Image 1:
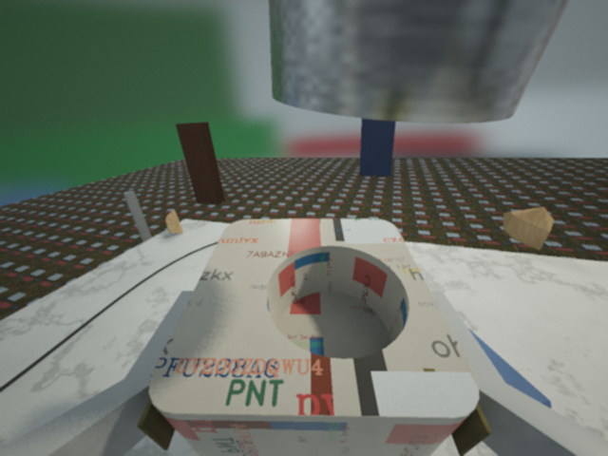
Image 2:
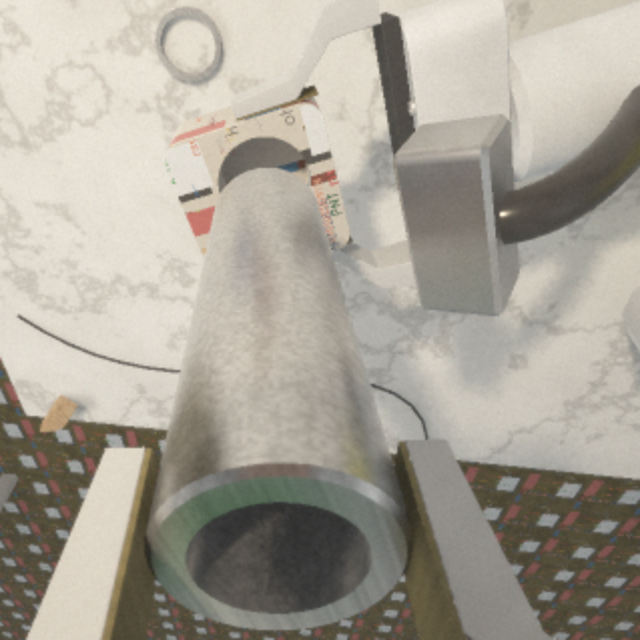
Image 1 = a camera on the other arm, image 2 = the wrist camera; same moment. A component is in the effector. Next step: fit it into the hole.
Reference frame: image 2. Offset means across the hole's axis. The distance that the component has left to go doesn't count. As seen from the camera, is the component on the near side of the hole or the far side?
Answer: near

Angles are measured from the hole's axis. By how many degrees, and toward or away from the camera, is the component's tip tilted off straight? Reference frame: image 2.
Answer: 3.1 degrees, away from the camera.

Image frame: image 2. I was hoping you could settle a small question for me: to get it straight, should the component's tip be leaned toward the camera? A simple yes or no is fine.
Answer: Yes

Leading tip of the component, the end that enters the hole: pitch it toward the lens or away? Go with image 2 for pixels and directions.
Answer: Toward the lens
